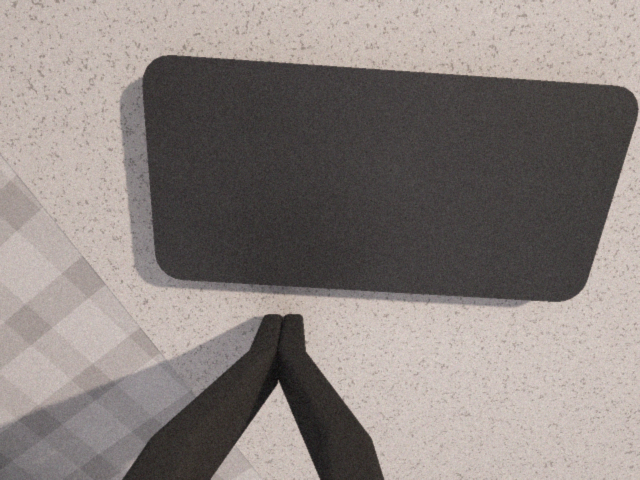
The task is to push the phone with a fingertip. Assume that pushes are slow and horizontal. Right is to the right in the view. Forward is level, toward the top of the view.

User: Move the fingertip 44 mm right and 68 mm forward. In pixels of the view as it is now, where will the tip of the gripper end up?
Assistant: (404, 160)

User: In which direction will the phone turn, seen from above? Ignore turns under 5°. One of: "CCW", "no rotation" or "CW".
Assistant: no rotation
